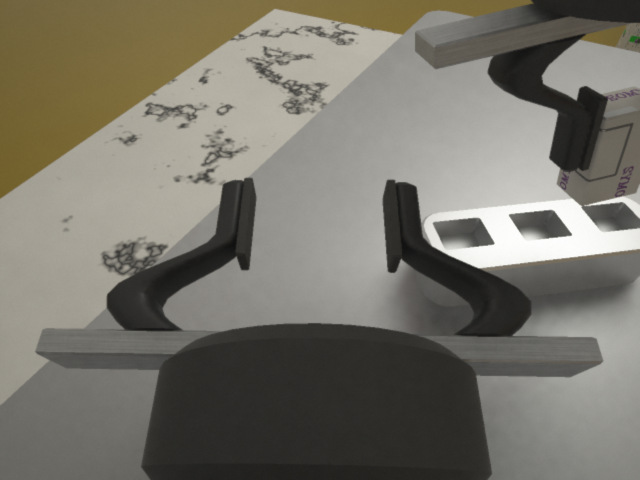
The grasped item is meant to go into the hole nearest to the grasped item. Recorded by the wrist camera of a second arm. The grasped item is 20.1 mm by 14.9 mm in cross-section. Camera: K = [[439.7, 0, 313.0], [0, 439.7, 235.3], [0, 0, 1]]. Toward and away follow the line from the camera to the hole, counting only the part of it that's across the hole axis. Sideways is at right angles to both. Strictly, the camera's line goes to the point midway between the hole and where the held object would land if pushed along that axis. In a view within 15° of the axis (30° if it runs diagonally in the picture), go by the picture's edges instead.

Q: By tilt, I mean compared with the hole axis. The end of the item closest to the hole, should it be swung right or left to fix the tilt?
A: It should be swung left.
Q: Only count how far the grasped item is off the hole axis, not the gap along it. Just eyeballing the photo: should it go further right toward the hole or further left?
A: It should go further left.
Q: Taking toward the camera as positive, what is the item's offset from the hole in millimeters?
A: 2.0 mm
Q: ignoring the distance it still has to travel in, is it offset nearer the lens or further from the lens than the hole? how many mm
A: nearer the lens, 2.0 mm
